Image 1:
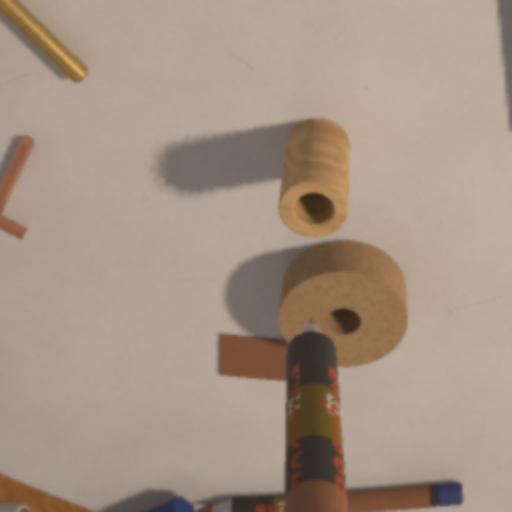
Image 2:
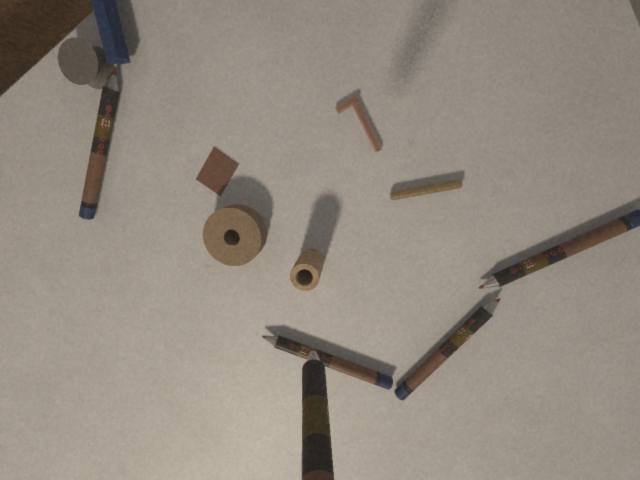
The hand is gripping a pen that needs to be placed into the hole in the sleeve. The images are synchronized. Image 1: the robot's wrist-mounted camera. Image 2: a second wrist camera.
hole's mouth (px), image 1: (313, 210)
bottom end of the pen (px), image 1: (310, 321)
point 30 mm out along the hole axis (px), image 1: (307, 283)
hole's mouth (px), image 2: (304, 277)
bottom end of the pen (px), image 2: (312, 348)
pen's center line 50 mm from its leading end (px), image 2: (317, 465)
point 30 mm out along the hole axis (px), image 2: (296, 298)
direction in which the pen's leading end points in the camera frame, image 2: [-0.05, -0.39, 0.92]
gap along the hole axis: 60.3 mm
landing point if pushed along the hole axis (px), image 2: (324, 292)
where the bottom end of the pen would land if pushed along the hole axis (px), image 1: (321, 159)
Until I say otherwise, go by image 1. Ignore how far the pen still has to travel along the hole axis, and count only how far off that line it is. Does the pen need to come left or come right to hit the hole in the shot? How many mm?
Left, 1.2 mm
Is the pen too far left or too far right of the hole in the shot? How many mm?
Right, 1.2 mm
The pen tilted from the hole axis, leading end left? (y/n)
yes
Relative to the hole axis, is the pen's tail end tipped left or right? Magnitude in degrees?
right, 2°
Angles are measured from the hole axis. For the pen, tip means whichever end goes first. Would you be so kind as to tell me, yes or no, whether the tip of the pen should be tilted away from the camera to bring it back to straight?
No
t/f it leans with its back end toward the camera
true
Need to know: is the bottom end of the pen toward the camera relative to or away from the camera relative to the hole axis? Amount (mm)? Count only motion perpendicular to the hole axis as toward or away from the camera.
toward, 15.7 mm
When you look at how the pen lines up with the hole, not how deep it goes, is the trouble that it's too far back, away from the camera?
No
